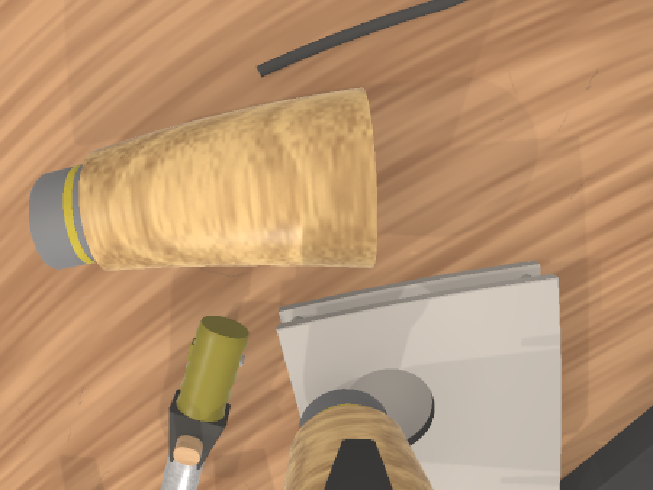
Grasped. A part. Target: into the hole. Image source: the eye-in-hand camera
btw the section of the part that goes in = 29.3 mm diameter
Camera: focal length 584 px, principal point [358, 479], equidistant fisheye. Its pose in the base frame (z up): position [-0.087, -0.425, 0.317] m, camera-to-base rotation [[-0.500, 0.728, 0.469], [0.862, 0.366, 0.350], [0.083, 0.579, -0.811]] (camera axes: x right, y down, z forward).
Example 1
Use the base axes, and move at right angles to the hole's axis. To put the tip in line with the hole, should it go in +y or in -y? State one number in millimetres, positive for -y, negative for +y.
-12.2
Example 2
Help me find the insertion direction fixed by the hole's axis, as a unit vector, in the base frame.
[0.00, 0.00, -1.00]
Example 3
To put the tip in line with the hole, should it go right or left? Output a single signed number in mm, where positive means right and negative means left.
15.1
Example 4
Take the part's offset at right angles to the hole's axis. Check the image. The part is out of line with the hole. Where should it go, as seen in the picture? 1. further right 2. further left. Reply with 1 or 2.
1
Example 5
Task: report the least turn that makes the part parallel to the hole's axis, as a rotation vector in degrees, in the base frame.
[2, -1, 0]
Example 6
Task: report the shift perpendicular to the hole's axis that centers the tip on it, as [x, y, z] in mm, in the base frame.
[-9.0, 12.2, 0.0]
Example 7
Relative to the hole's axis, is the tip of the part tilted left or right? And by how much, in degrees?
1.2 degrees left
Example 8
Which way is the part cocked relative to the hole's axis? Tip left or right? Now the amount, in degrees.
1.2 degrees left
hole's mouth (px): [387, 412]
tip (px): [343, 426]
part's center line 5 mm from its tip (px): [345, 434]
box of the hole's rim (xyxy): [340, 368, 434, 451]
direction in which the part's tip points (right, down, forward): [-0.11, -0.60, 0.79]
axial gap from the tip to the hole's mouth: 5.5 mm
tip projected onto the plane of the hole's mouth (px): [342, 418]
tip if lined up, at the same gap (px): [390, 420]
